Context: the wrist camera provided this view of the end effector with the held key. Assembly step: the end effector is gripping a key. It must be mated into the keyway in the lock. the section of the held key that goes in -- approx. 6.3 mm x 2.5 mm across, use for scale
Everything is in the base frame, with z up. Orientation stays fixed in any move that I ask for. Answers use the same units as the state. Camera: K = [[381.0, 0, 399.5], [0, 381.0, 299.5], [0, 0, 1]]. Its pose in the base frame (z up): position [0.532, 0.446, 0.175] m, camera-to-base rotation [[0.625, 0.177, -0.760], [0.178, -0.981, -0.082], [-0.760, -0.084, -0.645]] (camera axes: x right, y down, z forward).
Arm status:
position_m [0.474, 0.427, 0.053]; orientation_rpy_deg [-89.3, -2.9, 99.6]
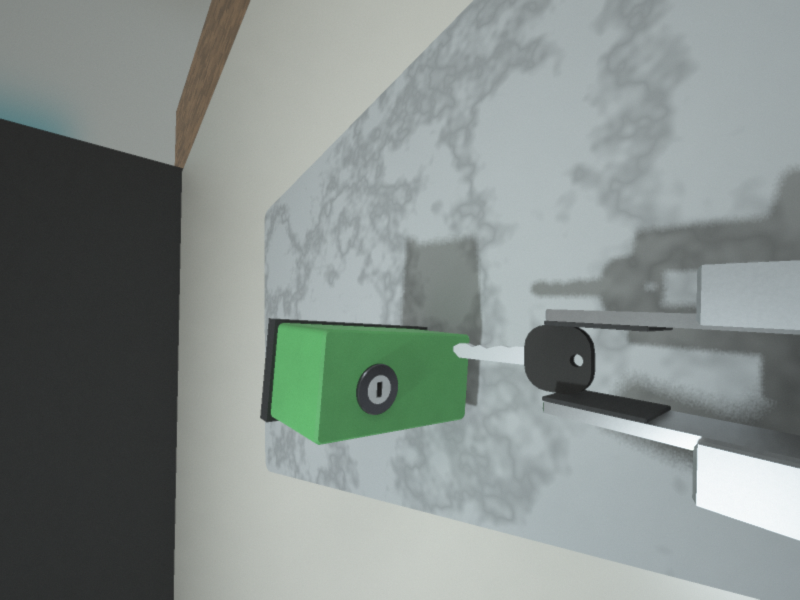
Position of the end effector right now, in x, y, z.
[0.474, 0.427, 0.053]

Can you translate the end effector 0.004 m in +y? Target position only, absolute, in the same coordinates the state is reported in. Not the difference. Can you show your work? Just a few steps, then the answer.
Now at [0.474, 0.427, 0.053]
Move by [0.000, 0.004, 0.000]
x: 0.474 + 0.000 = 0.474
y: 0.427 + 0.004 = 0.431
z: 0.053 + 0.000 = 0.053
=> [0.474, 0.431, 0.053]
